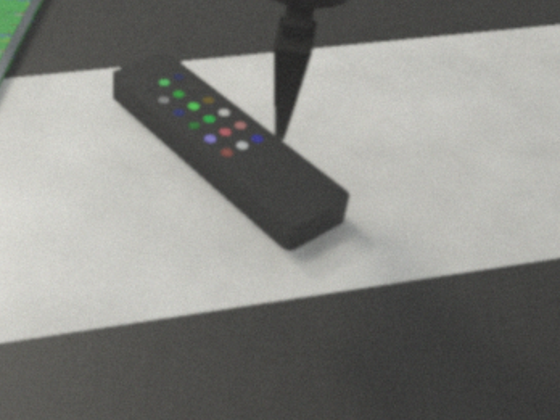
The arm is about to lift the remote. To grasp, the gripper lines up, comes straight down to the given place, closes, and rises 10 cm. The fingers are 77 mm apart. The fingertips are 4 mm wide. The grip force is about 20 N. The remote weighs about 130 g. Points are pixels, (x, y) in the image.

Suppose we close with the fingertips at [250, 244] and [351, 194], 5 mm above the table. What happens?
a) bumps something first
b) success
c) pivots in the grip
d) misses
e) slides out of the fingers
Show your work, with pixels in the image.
Way in: clear.
The fingers overlap it by 14 mm from their tips.
Width at the pads: 47 mm
Once gripped, the pads press on it head-on.
Weight: about 130 g
Center of mass: [220, 141], 78 mm horizontally from the middle of where it's gripped
The pads can hold that.
Answer: b
